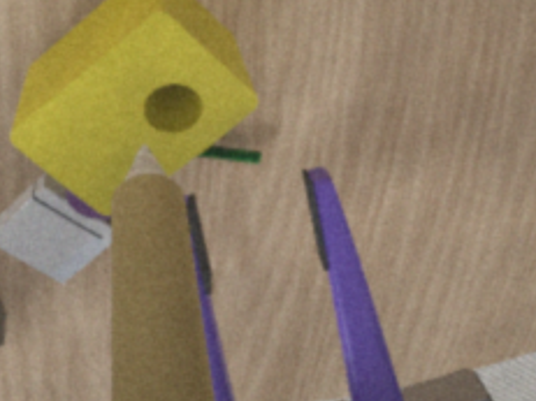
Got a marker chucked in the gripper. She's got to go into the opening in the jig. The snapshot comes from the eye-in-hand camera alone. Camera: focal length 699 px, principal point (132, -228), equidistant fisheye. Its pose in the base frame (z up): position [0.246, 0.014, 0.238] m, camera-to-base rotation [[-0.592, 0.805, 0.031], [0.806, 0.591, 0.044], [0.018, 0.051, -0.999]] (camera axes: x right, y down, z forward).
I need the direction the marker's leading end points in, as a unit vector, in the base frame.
[0.00, 0.00, -1.00]
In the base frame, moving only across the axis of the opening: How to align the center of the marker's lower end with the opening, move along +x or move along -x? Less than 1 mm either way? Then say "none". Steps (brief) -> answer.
Move right ≈ 9.4 mm, along [-0.67, 0.74, 0.00]
Move farther from the camera ≈ 3.4 mm, along [0.74, 0.67, 0.00]
x: 9.4 × -0.67 + 3.4 × 0.74 = -3.8 mm
Answer: -x
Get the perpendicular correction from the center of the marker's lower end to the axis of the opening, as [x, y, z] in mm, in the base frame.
[-3.8, 9.2, 0.0]
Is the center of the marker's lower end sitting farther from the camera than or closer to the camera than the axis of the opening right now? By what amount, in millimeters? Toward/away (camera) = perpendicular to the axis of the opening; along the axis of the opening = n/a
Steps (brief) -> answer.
Leading end at (144, 147), opening at (173, 108)
Gap along the axis ≈ 25.5 mm
Pushed straight in, it lands at (141, 102)
Its miss has a component of 9.1 px closer to the camera
Scale that way ≈ 2.72 px/mm
Offset = 9.1 / 2.72 = 3.3 mm
Answer: closer, 3.3 mm
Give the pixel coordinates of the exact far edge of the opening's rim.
(175, 132)
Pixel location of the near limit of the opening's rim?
(170, 83)
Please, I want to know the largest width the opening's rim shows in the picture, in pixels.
60 px
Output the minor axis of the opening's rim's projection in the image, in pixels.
49 px
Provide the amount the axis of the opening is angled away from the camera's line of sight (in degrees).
31 deg
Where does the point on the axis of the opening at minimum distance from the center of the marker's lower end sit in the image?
(179, 154)
